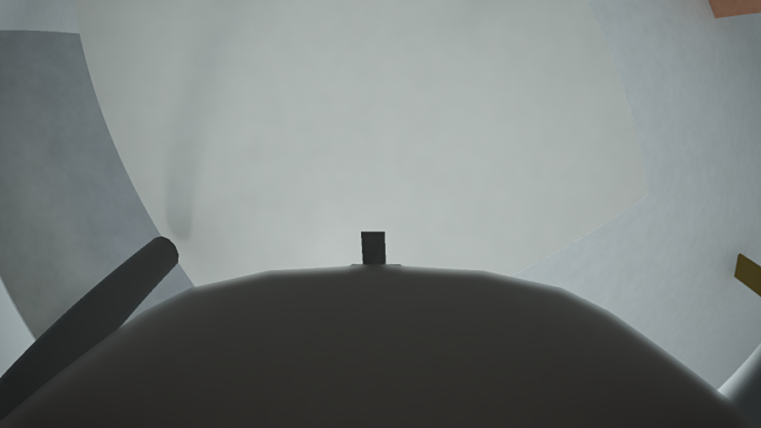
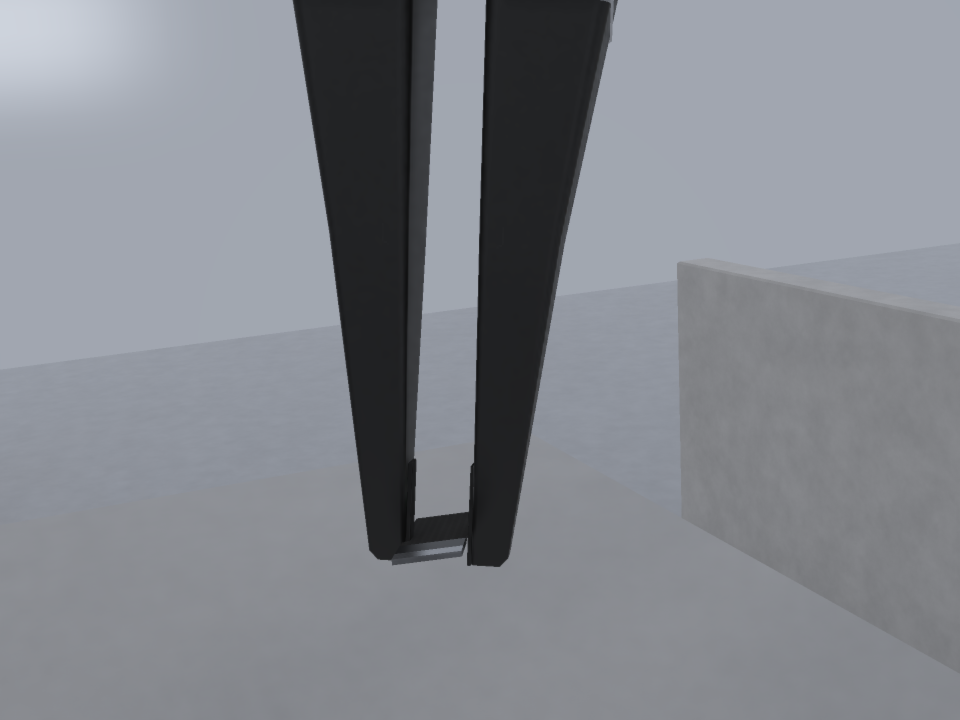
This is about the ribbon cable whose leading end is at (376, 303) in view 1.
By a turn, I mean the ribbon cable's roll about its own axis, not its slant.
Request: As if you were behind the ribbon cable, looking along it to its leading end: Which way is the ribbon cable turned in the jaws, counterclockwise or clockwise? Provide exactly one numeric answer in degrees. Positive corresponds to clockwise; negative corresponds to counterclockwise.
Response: 10.3
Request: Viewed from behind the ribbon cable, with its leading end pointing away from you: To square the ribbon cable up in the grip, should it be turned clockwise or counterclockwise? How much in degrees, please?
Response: Counterclockwise, 10.3°
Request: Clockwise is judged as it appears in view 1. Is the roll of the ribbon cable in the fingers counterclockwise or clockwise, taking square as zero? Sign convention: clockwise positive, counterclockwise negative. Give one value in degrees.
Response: 10.3
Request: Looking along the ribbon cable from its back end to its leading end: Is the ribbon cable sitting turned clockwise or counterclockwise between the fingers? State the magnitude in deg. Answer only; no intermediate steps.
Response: Clockwise, 10.3°
